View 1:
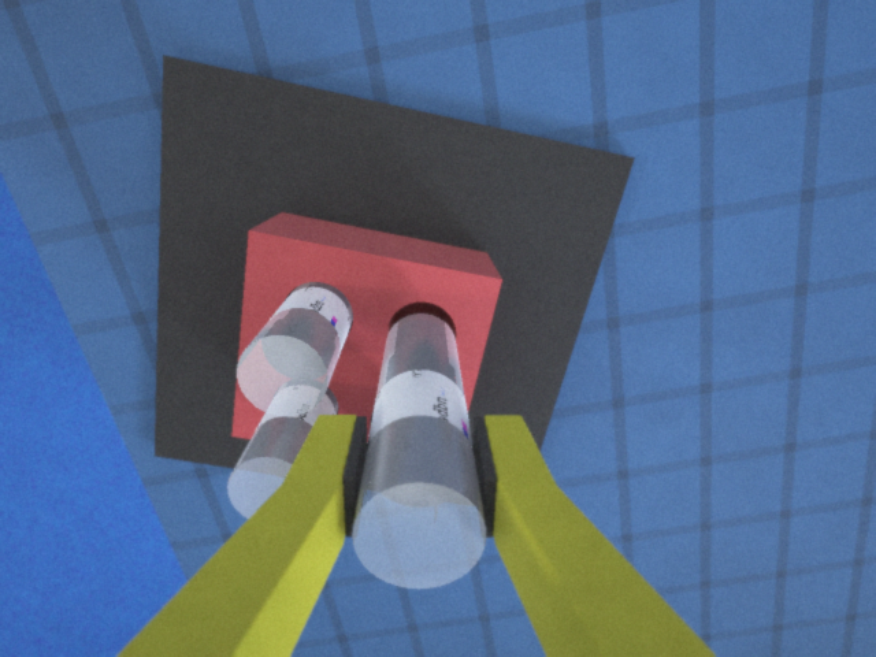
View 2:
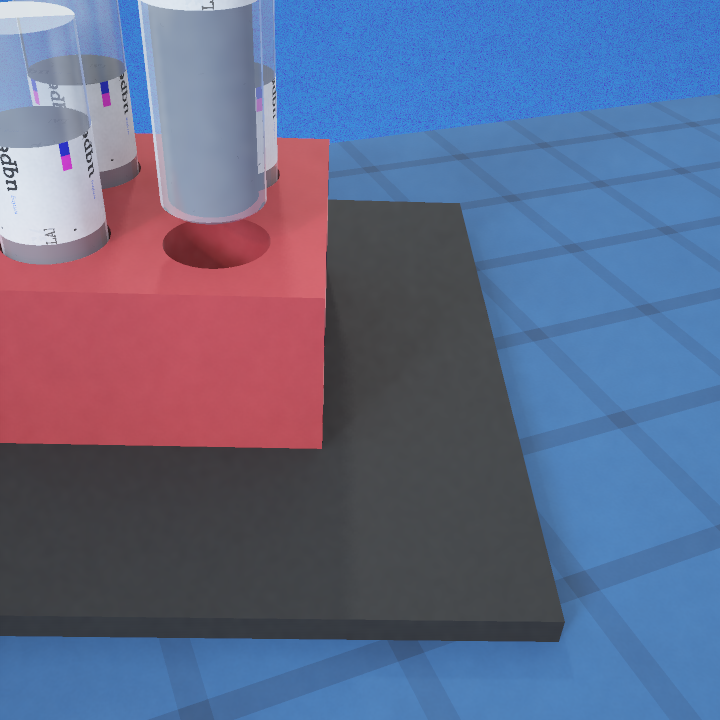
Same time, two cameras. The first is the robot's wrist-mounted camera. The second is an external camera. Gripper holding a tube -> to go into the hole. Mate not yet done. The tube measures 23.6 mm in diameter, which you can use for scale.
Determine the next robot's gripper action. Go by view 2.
It's lined up and straight, so push it straight in.
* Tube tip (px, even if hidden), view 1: (421, 345)
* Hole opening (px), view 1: (421, 335)
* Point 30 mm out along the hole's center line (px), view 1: (421, 371)
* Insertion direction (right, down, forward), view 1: [-0.01, -0.34, 0.94]
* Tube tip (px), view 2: (214, 202)
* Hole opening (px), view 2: (217, 241)
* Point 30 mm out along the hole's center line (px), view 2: (208, 115)
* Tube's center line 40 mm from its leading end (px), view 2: (201, 16)
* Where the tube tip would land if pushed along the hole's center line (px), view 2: (217, 241)
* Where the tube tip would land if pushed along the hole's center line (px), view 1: (421, 334)
